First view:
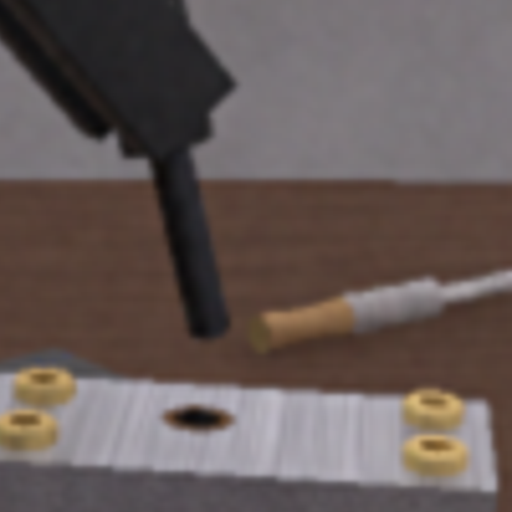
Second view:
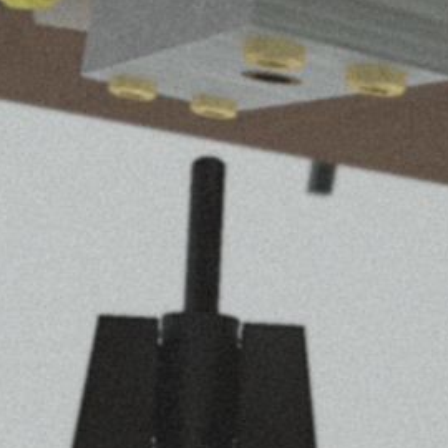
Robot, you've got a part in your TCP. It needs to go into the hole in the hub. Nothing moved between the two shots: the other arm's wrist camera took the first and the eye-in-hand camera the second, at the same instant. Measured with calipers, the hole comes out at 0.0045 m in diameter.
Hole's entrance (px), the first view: (198, 418)
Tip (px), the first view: (211, 335)
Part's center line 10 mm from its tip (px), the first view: (187, 231)
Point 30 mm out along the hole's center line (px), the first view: (208, 107)
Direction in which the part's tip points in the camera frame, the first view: [0.21, 0.91, 0.35]
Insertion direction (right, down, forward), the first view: [-0.04, 0.92, 0.39]
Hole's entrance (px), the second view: (271, 78)
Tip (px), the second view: (208, 159)
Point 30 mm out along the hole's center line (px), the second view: (224, 342)
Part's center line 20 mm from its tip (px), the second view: (199, 336)
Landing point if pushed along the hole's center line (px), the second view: (224, 69)
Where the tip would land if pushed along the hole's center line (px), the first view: (207, 439)

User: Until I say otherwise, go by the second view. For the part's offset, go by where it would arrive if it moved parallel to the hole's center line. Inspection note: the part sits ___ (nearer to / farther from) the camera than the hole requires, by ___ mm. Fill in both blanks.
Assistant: Nearer to, 1.1 mm

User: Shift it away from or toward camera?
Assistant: Away

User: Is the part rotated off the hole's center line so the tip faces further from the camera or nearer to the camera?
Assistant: Further

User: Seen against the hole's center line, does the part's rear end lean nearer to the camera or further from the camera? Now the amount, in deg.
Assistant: 13° nearer

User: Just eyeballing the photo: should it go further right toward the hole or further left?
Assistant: It should go further right.

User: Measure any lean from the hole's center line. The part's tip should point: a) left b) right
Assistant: b

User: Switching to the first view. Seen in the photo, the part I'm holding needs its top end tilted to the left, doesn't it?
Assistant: No
